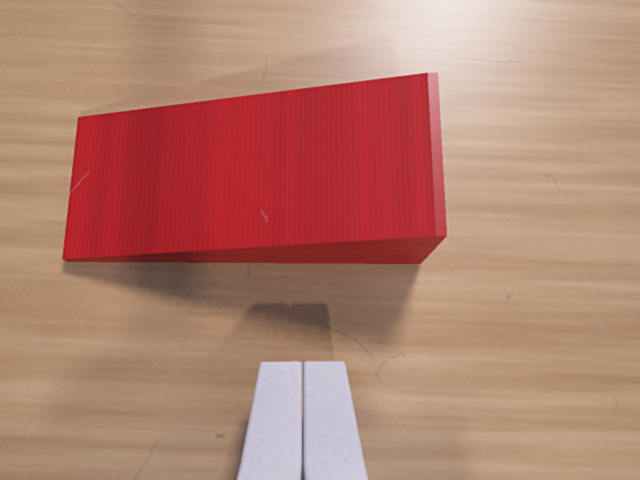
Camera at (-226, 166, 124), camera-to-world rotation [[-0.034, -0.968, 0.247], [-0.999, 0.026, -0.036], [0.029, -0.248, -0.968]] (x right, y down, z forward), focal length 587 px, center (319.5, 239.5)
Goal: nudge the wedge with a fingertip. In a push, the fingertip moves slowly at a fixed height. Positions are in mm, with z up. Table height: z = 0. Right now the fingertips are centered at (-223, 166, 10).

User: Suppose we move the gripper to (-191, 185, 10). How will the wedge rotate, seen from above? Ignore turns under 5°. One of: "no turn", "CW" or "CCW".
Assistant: CW

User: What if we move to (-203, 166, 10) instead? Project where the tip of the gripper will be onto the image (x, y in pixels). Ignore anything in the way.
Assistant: (299, 271)

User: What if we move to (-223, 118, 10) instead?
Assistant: (546, 368)

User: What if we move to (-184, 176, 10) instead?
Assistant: (245, 183)
